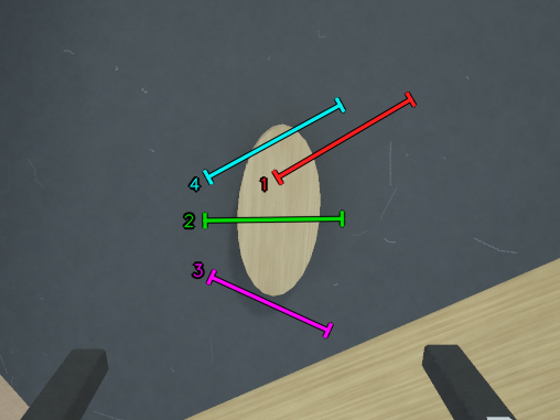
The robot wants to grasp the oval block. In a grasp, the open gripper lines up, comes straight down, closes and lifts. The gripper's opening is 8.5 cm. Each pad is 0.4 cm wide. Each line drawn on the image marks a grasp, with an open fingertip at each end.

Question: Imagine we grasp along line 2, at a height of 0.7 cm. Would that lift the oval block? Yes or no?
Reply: Yes
